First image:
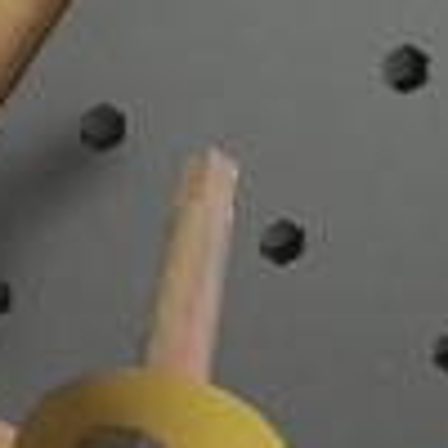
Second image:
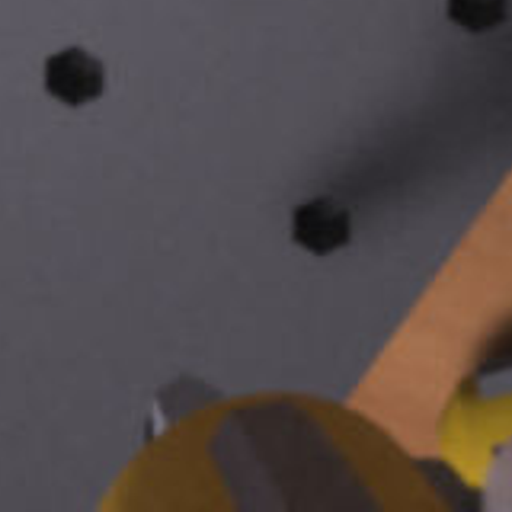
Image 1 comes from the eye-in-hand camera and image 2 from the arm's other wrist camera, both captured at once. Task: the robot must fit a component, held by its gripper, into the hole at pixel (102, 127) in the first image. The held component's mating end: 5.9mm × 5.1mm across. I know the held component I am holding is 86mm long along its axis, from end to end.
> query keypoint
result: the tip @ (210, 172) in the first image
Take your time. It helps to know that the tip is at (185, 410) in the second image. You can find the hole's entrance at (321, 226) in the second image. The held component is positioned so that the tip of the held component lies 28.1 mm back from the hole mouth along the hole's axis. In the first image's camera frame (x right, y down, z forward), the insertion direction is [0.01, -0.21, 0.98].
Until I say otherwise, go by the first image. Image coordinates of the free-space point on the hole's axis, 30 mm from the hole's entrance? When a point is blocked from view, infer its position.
(113, 189)

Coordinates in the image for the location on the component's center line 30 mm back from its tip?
(173, 369)

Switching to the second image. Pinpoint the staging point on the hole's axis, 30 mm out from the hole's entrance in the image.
(312, 409)

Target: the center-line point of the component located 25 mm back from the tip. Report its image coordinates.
(227, 502)

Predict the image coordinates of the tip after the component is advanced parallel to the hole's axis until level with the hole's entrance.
(214, 239)

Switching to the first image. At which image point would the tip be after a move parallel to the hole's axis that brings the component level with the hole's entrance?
(183, 116)

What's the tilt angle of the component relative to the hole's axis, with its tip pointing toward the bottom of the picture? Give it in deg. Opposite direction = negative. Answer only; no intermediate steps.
-19

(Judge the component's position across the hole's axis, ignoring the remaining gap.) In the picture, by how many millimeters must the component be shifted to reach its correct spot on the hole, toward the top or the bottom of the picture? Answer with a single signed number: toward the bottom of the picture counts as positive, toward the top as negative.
+1.4 mm

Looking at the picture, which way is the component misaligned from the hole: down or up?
Up

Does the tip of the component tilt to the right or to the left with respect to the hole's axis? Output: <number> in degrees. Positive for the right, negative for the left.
12

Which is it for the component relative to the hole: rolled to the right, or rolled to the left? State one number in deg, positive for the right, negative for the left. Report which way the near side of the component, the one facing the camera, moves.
-2
